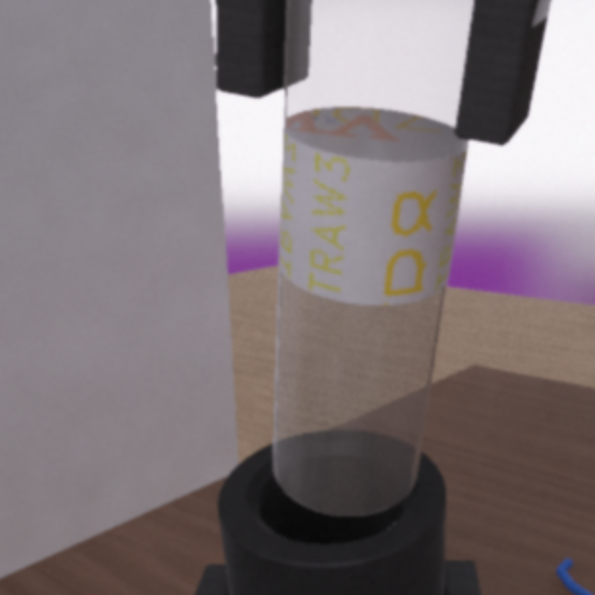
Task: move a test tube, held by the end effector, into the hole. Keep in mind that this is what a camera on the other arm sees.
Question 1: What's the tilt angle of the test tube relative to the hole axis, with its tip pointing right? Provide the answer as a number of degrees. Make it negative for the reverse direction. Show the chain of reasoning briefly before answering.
Tip at (345, 468)
50 mm back along its center line: (369, 206)
If it were straight, that would be at (331, 194)
The difference has a component of 36.6 px right
At about 6.7 px/mm, that's 36.6 / 6.7 = 5.5 mm
Its back end leans asin(5.5 / 50) = 6° that way, so its tip points left
=> -6

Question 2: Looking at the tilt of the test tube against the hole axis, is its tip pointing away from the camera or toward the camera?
Away

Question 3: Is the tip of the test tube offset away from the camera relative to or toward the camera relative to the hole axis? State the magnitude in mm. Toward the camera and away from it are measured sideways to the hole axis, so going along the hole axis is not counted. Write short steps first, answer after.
Tip at (345, 468), hole at (332, 487)
Gap along the axis ≈ 6.2 mm
Pushed straight in, it lands at (346, 497)
Its miss has a component of 10.5 px toward the camera
Scale that way ≈ 3.21 px/mm
Offset = 10.5 / 3.21 = 3.3 mm
=> Toward, 3.3 mm

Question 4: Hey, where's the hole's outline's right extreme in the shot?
(407, 482)

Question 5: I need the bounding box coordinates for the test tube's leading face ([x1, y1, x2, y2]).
[280, 429, 408, 515]

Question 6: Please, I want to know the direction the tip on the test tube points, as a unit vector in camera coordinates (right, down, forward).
[-0.10, 0.85, 0.51]
